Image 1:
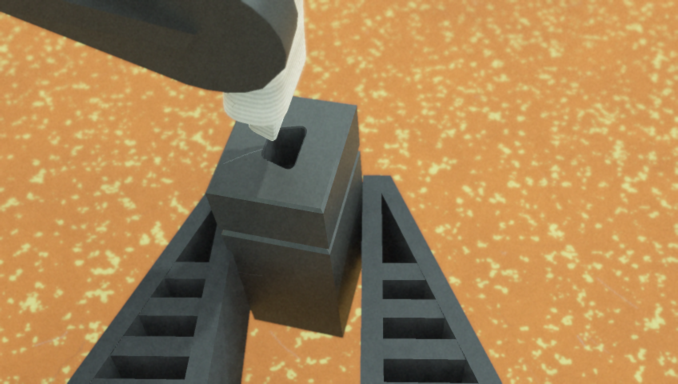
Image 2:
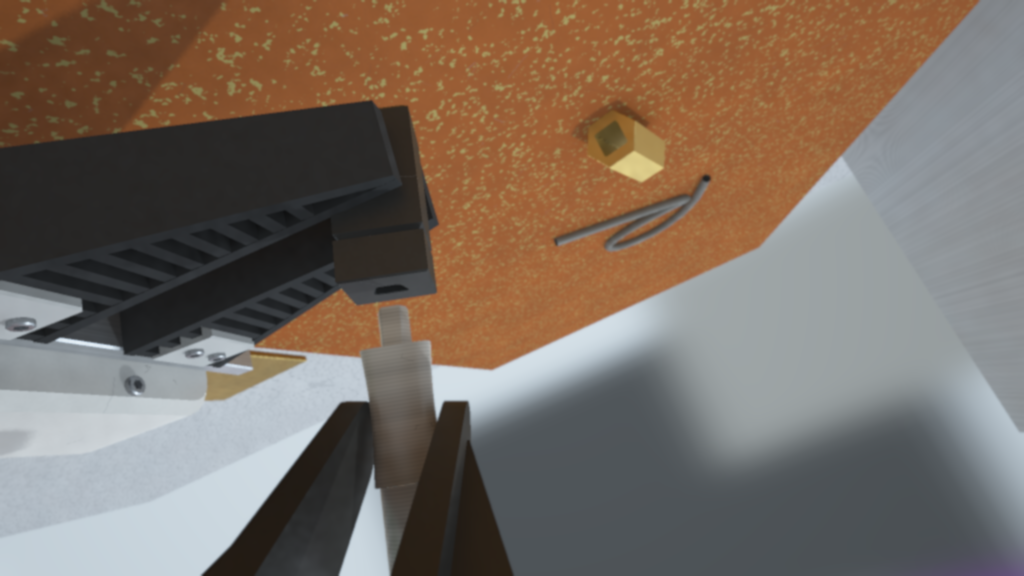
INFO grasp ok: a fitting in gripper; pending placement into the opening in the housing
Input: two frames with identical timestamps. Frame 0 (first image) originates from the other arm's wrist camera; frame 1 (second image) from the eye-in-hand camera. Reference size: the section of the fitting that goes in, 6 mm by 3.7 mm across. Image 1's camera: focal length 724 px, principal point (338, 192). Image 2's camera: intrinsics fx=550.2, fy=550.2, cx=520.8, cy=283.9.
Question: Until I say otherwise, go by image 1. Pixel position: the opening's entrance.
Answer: (283, 145)

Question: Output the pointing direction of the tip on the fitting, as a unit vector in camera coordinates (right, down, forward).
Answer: [-0.05, 0.54, 0.84]

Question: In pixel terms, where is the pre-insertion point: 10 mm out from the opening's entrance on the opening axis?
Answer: (271, 91)

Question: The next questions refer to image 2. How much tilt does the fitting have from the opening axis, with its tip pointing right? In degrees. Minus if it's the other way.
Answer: -1

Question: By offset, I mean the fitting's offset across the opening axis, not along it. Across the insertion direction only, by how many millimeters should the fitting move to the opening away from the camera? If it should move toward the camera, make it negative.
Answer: +1 mm

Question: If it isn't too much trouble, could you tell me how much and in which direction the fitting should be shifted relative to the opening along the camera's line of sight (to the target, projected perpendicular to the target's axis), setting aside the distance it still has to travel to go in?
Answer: 1 mm away from the camera

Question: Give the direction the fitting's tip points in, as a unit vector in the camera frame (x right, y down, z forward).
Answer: [-0.16, -0.97, 0.18]

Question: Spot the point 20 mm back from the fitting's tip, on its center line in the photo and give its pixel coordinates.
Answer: (403, 411)

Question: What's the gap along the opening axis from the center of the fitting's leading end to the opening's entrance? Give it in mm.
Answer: 4 mm

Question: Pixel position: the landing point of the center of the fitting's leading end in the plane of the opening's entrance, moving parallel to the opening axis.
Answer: (388, 287)

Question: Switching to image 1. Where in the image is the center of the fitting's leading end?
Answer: (267, 121)

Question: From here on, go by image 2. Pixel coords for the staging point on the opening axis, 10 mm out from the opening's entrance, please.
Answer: (394, 337)

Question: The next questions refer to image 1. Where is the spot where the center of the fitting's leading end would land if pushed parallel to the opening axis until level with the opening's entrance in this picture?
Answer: (272, 143)

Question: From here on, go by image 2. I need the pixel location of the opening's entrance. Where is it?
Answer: (390, 289)

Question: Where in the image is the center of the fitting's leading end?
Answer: (390, 307)

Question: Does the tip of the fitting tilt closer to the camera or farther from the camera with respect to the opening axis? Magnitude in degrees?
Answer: 7° closer

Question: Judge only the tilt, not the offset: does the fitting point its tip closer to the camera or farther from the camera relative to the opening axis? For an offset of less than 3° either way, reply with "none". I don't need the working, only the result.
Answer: closer

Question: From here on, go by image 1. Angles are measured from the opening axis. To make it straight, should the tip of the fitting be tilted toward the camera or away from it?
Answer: The tip should be tilted 3° toward the camera.

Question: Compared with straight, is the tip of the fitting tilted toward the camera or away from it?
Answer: The tip is tilted 3° away from the camera.
